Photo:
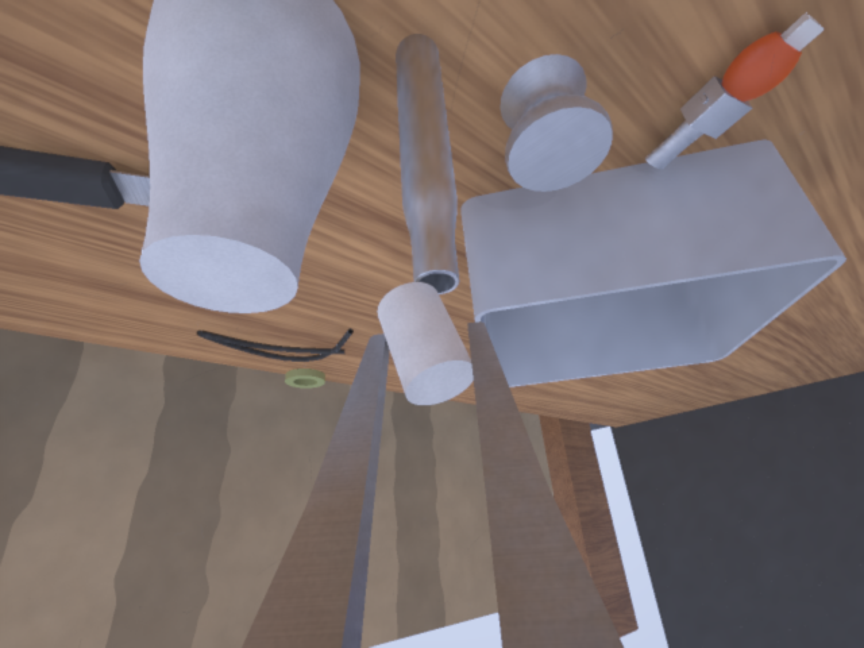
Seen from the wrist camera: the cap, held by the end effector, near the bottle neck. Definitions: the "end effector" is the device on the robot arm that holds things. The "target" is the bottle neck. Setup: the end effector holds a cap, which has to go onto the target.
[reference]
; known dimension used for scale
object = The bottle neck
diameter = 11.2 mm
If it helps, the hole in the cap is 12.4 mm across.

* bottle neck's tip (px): (436, 283)
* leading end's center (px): (408, 305)
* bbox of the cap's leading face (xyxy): [377, 281, 438, 327]
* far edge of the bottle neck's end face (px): (436, 295)
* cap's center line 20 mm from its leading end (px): (434, 368)
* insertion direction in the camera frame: [-0.07, -0.89, 0.45]
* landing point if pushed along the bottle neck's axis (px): (407, 295)
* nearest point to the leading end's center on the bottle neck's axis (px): (437, 293)
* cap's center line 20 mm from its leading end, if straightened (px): (412, 381)
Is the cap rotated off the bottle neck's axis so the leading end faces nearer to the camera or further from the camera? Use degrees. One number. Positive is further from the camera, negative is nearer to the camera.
13.2
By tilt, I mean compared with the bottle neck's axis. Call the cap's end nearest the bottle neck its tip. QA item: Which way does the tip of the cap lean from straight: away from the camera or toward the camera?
The tip leans 13.2° away from the camera.
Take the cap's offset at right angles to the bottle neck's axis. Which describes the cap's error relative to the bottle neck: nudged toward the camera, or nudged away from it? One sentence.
It's nudged away from the camera.
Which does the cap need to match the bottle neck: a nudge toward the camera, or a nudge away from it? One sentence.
It needs a nudge toward the camera.
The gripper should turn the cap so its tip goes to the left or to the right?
So the tip goes to the right.
